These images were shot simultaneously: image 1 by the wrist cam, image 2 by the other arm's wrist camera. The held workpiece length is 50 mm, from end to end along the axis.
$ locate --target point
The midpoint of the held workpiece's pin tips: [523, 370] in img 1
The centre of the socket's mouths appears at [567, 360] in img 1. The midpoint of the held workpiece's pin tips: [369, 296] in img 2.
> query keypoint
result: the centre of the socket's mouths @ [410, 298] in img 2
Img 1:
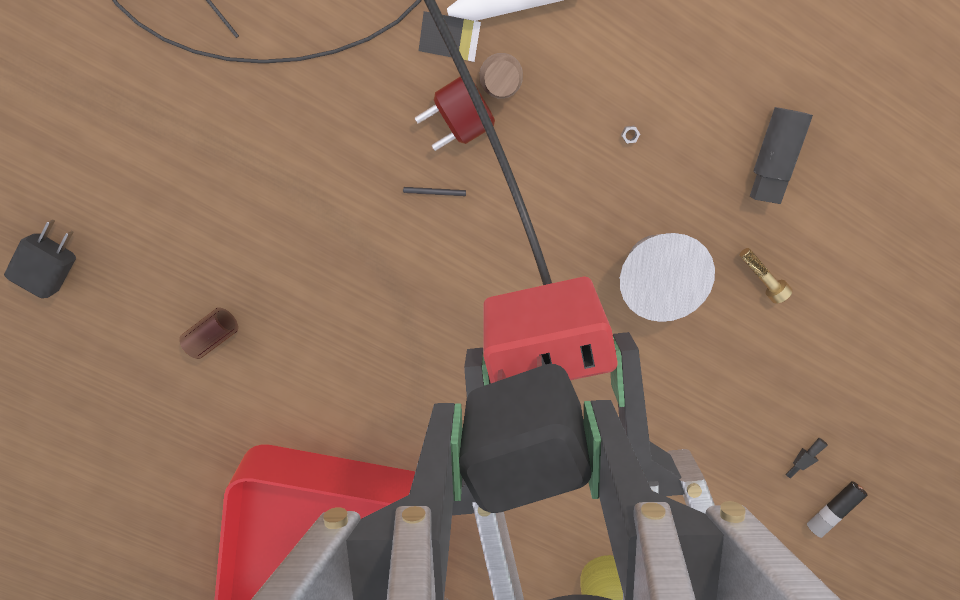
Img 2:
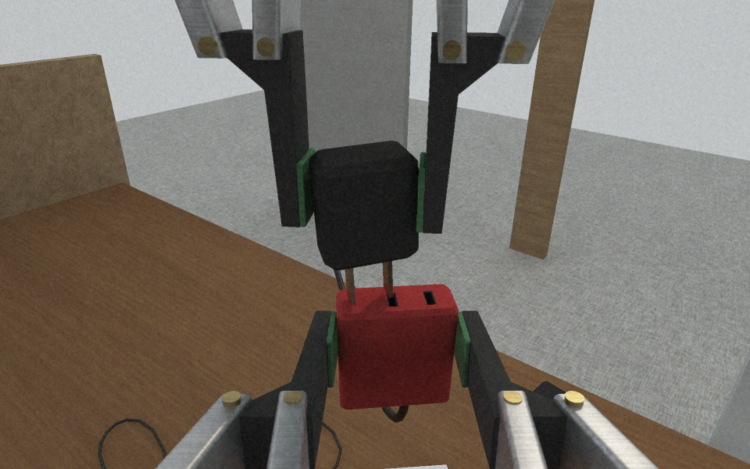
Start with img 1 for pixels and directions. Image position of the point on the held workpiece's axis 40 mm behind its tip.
[524, 450]
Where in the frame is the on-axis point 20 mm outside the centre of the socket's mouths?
[575, 394]
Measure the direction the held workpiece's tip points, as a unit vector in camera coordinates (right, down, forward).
[0.05, -0.40, 0.91]
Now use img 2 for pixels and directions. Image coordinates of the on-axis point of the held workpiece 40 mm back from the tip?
[363, 184]
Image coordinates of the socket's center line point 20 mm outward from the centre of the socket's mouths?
[413, 246]
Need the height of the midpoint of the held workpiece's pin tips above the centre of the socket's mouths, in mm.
1.3 mm
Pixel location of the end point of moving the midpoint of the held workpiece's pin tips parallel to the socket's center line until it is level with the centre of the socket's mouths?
[369, 299]
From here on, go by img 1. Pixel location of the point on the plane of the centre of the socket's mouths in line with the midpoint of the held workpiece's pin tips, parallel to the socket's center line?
[523, 368]
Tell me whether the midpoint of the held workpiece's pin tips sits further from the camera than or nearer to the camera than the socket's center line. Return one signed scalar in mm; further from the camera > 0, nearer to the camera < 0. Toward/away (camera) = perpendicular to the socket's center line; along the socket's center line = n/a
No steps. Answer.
0.1
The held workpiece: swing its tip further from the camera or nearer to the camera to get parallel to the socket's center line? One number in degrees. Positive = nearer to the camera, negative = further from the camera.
-0.4
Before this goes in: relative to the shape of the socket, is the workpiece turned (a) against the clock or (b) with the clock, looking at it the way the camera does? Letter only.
a
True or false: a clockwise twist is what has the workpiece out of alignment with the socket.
False
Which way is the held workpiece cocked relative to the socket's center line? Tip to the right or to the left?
Right
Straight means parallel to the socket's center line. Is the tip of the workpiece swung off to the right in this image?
Yes.
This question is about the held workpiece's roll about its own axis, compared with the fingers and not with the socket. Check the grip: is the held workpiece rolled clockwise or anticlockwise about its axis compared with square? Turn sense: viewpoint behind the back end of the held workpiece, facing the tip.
Anticlockwise
